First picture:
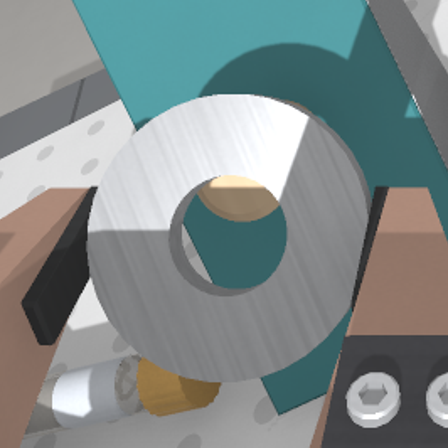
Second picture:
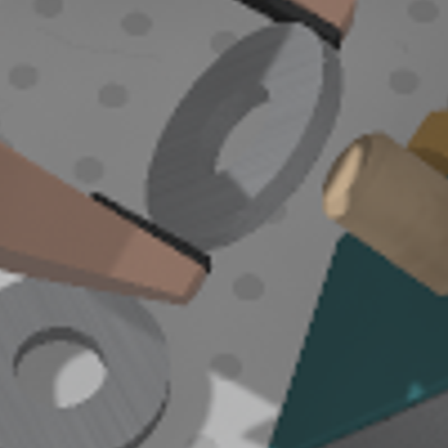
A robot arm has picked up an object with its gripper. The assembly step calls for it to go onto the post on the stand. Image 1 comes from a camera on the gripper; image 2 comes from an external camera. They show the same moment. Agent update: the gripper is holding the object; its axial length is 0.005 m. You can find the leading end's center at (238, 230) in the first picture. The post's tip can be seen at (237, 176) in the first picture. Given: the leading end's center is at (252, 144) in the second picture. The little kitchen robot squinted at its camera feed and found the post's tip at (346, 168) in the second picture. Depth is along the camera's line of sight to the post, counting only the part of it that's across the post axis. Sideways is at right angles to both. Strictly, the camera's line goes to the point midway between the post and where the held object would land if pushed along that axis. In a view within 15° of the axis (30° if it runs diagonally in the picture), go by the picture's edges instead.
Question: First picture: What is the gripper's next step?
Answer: Swing the object's tail end 10° toward the bottom of the picture, pivoting on its leading end. Move the object 5 mm to the left and 4 mm toward the top of the picture. Then guide it straight on.

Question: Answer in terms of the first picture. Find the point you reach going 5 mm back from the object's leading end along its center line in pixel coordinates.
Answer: (228, 235)

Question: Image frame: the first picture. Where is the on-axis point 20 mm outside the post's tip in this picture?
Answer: (194, 211)

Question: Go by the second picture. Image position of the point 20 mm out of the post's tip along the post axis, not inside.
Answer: (257, 104)

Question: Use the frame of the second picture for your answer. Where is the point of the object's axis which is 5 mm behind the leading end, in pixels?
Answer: (232, 129)

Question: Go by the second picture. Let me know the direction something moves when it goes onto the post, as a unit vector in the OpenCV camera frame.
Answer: [0.78, 0.46, 0.43]

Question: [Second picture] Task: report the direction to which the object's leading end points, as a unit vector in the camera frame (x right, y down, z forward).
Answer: [0.70, 0.42, 0.58]

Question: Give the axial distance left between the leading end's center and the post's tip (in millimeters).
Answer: 16 mm

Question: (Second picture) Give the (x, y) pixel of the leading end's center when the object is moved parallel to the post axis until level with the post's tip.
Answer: (321, 193)

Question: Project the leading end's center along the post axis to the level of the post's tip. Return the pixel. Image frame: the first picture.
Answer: (267, 201)
